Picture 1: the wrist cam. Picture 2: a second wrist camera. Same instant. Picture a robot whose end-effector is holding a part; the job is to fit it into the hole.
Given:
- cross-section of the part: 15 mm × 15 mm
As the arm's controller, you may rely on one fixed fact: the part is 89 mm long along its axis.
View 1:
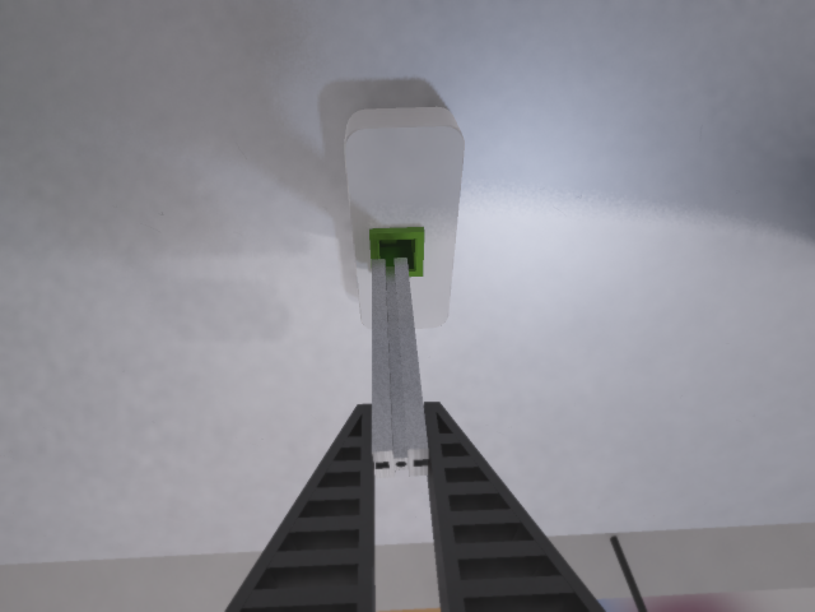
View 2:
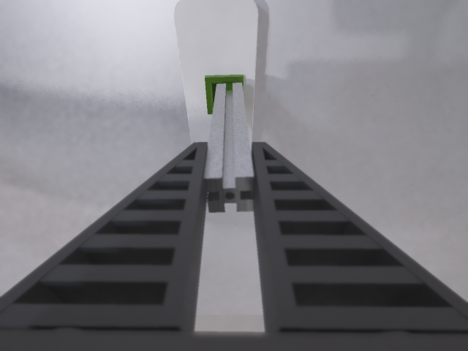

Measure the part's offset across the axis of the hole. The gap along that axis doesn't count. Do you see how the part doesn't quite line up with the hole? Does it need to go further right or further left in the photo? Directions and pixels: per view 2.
It needs to go further left.

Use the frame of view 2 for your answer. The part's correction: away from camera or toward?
Away from the camera.

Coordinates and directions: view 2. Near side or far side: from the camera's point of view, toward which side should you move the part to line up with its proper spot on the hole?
Far side

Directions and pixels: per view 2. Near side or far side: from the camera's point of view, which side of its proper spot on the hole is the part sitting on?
Near side
